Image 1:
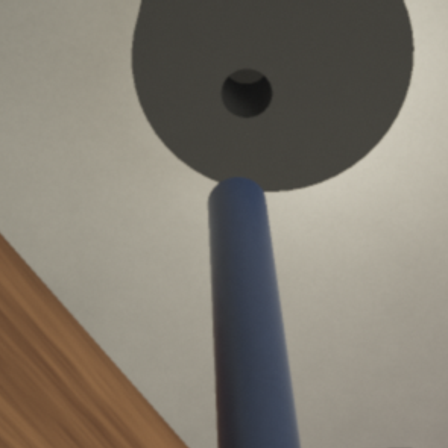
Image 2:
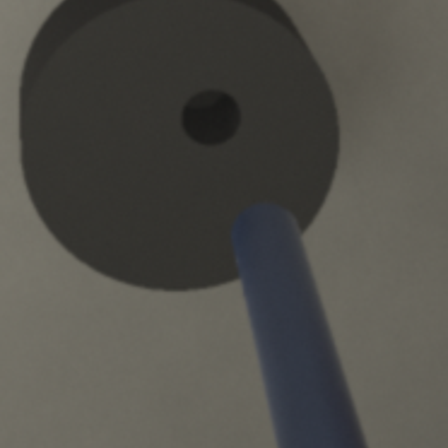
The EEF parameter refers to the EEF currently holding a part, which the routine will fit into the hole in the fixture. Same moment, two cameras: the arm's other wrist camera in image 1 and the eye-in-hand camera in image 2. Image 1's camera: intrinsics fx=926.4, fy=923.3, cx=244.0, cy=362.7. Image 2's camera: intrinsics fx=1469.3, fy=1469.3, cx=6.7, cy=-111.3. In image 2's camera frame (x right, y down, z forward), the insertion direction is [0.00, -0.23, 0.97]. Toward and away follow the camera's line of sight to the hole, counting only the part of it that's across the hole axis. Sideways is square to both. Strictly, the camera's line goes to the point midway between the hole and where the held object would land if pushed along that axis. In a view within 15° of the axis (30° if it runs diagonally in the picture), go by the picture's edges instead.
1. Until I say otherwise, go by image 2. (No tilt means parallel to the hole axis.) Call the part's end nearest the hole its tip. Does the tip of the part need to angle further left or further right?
Further left
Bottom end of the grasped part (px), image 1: (237, 203)
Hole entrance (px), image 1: (246, 93)
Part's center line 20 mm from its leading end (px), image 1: (245, 294)
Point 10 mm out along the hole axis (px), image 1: (247, 121)
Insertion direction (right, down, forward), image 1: [0.00, -0.64, 0.77]
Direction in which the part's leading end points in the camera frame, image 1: [-0.05, -0.63, 0.77]
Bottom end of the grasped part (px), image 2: (265, 234)
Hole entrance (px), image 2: (211, 117)
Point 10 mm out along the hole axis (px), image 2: (221, 148)
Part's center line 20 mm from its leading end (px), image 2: (290, 329)
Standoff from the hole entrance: 33.8 mm
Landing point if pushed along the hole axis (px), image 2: (221, 117)
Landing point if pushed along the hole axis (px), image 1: (237, 94)
